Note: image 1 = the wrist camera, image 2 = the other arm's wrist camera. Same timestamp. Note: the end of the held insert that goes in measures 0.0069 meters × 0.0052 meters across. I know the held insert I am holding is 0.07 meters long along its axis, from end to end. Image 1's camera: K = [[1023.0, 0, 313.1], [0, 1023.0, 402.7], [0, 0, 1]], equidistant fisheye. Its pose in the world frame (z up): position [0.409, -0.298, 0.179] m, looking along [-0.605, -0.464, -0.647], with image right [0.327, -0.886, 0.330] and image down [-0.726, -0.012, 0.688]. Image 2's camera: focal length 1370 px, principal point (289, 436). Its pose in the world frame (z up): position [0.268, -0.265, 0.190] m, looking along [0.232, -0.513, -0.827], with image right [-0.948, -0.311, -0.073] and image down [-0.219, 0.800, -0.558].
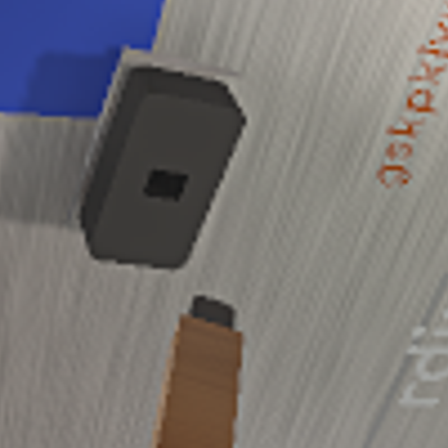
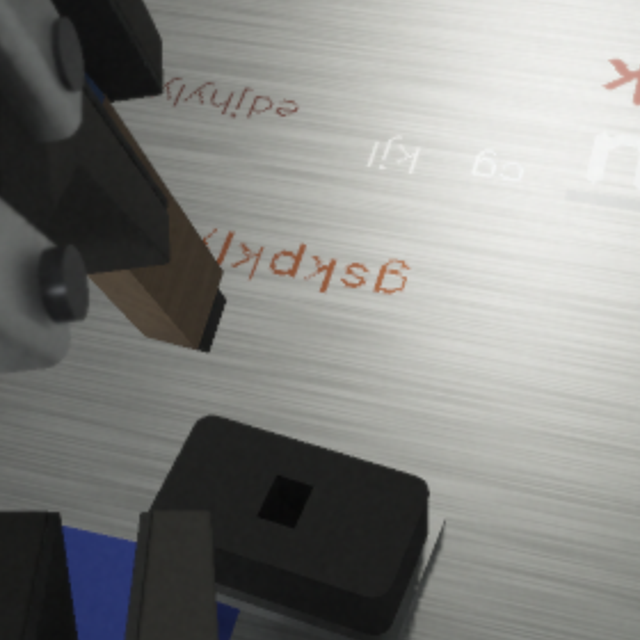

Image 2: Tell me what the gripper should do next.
Tilt the held insert's tail end 10° right and 18° away from the camera, pivoting on its leading end. Shift the held insert 6.8 mm right and 1.6 mm away from the camera. Then guide it straight in.
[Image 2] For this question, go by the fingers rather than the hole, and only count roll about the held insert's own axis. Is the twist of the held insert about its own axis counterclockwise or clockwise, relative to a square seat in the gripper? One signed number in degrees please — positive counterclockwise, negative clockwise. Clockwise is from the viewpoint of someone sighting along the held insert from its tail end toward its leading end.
-21
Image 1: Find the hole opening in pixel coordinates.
(165, 185)
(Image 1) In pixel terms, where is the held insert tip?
(211, 306)
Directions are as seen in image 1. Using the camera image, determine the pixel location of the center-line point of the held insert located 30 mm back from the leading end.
(193, 430)
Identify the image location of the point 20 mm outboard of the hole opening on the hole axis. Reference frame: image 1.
(190, 244)
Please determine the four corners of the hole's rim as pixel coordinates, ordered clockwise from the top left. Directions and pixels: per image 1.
(151, 168), (189, 175), (179, 200), (142, 195)
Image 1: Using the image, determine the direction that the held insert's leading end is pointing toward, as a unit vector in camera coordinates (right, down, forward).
[0.00, -0.63, 0.78]
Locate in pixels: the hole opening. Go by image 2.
(285, 501)
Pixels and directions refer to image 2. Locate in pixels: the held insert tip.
(204, 329)
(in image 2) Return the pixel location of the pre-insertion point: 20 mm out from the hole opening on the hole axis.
(274, 426)
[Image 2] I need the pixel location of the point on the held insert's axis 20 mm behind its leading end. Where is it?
(157, 271)
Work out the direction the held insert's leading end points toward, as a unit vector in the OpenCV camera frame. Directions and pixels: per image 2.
[0.19, 0.24, 0.95]
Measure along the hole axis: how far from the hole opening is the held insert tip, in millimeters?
45.0 mm
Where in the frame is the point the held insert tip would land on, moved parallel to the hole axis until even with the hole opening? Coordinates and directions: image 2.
(242, 518)
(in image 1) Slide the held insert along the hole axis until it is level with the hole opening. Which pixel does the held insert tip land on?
(150, 159)
